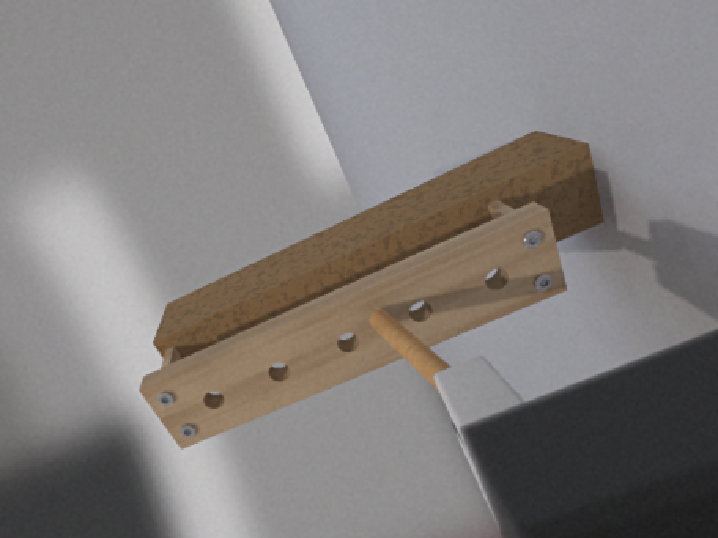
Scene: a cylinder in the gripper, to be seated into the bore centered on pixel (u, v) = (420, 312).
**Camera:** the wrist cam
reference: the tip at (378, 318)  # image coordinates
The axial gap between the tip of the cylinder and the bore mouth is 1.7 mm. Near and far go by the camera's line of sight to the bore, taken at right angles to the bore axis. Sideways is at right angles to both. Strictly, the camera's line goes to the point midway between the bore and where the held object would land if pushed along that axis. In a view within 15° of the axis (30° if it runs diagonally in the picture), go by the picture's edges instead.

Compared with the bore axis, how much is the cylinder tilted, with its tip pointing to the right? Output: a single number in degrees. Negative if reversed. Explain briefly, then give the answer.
Tip at (378, 318)
30 mm back along its center line: (430, 365)
If it were straight, that would be at (408, 380)
The difference has a component of 26.8 px to the right
At about 4.95 px/mm, that's 26.8 / 4.95 = 5.4 mm
Its tail end leans asin(5.4 / 30) = 10° that way, so its tip points to the left
=> -10
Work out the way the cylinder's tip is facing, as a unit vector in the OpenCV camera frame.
[-0.17, -0.35, 0.92]
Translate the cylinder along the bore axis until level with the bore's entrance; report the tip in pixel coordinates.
(377, 315)
